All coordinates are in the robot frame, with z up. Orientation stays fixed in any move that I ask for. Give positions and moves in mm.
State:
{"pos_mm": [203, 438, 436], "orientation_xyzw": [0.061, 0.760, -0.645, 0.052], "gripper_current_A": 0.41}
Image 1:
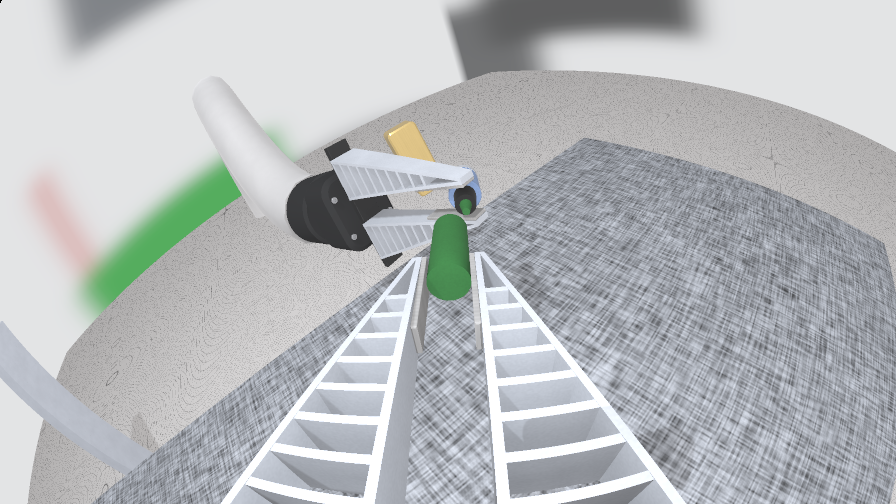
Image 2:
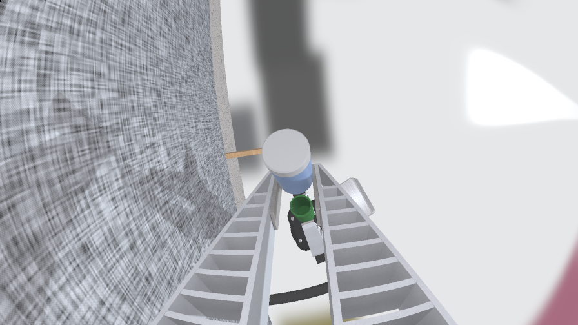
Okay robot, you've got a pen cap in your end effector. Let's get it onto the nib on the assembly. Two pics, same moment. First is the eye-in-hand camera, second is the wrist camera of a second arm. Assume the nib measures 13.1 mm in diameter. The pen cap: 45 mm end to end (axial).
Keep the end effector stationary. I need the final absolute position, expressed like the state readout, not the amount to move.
[203, 438, 436]
